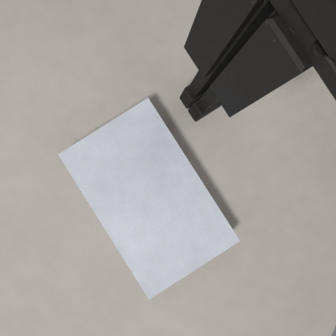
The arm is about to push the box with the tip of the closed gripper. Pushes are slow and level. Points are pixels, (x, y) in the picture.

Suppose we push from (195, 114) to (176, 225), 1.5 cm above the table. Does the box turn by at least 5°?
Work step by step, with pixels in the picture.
In the picture, it goes mostly down.
The center of mass is at (147, 196).
The push's line passes right of the center of mass.
Pushing down, right of the center of mass, turns it clockwise.
Answer: Yes
